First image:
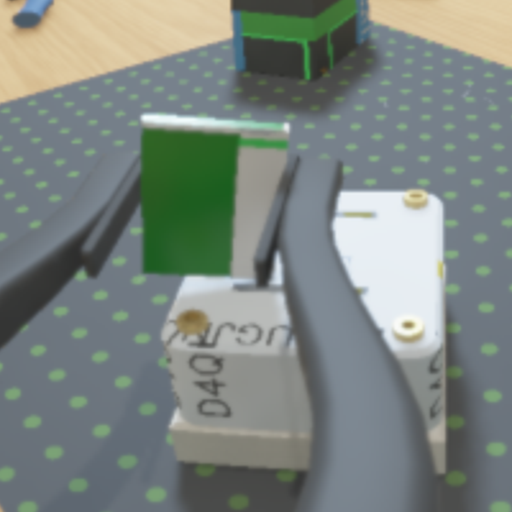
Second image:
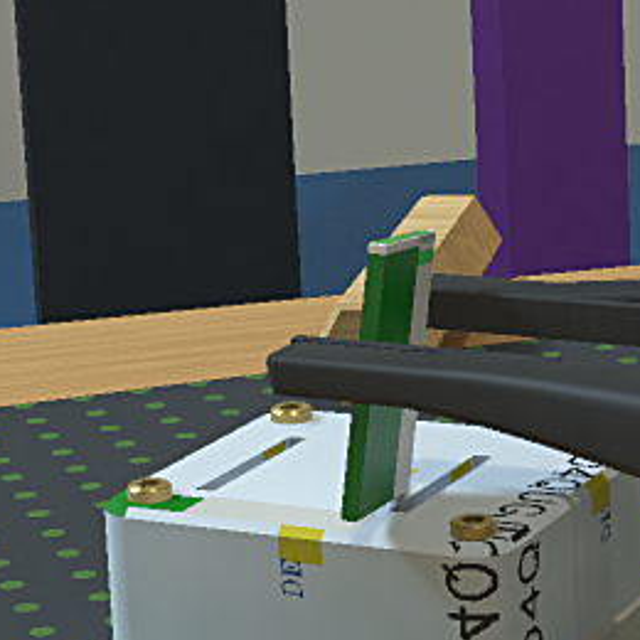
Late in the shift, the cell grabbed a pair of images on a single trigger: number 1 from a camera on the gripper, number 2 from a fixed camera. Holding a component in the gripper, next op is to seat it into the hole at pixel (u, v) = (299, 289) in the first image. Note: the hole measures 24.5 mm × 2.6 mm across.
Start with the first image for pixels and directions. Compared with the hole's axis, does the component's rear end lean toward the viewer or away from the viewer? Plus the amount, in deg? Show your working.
If it were straight, the component would be seen about 57° from end-on
It's seen about 50° from end-on
Its rear end leans 57 - 50 = 7° toward the viewer, so its bottom points away from the viewer
So: 7° toward
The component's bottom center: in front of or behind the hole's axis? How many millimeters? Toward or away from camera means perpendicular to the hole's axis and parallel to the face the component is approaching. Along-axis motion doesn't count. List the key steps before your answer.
The first image: bottom at [208, 274], hole at [299, 289]
The second image: bottom at [375, 505], hole at [442, 482]
Let g be the gap along the axis, d the offset away from the first image's camera, and s the offset to the right in the first image
s ≈ -15.9 mm
In the first image it looks 3.9 mm out along the axis: 0.82 g + 0.57 d + 0.03 s = 3.9
In the second image it looks -8.0 mm across the axis (right is positive): -0.98 d + 0.21 s = -8.0
Solving: g = 2.0 mm, d = 4.8 mm
So: 4.8 mm behind
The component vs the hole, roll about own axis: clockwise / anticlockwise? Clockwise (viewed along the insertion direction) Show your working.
Across its bottom, its midline runs from [142, 270] to [274, 277]
Matched to the hole, that would run from [145, 261] to [274, 286]
So it's rolled about 12° anticlockwise
So: anticlockwise
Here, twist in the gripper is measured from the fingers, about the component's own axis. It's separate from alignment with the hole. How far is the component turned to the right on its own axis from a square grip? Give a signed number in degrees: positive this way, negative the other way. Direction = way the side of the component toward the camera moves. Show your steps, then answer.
Across its bottom, its midline runs from [142, 270] to [274, 277]
Square in the fingers, that would run from [145, 262] to [274, 285]
So it's rolled about 12° to the right
So: +12
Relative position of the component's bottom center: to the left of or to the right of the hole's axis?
left
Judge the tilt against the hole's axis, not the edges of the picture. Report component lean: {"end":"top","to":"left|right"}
{"end":"top","to":"right"}
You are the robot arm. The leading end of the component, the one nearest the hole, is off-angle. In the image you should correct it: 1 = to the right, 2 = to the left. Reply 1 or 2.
1
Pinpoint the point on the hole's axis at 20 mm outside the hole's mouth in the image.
[290, 191]
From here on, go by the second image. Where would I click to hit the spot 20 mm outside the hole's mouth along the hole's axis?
[435, 324]
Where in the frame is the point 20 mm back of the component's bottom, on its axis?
[393, 337]
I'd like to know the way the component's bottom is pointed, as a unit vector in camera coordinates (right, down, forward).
[-0.10, 0.99, 0.07]
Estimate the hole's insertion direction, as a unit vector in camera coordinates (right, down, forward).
[0.05, 0.98, 0.18]
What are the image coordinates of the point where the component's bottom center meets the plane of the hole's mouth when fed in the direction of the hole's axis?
[376, 521]
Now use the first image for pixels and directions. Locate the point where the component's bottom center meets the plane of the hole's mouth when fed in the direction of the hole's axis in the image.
[210, 283]
